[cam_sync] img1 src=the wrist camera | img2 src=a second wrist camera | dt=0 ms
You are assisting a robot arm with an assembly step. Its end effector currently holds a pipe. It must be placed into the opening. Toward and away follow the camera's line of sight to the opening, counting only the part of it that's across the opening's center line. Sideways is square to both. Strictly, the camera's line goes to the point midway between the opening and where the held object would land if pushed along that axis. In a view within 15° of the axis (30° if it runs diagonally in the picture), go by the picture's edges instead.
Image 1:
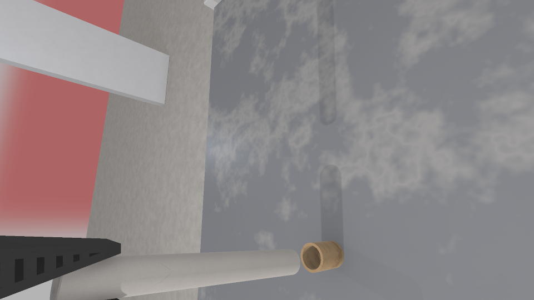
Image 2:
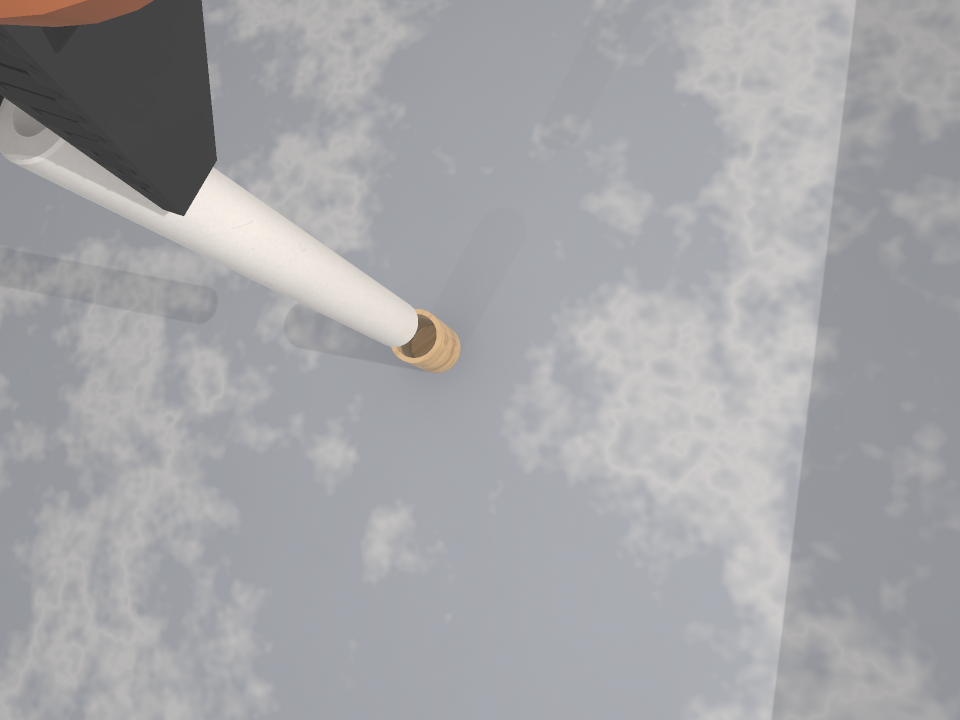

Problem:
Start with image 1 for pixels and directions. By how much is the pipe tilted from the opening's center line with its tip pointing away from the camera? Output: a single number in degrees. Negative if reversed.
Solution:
1.3
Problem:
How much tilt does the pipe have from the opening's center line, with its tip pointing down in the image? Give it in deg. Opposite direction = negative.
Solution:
2.6
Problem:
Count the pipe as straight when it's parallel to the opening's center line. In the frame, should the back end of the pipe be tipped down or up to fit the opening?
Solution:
down
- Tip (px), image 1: (291, 261)
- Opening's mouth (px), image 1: (311, 257)
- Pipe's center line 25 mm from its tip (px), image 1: (263, 264)
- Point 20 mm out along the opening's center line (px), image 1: (292, 260)
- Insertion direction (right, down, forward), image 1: [0.73, 0.17, 0.66]
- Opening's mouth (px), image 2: (415, 335)
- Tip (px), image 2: (396, 323)
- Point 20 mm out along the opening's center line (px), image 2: (395, 323)
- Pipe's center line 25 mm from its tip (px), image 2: (362, 303)
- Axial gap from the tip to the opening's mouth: 21.4 mm
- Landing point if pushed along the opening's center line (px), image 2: (417, 336)
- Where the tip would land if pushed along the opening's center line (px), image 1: (311, 258)
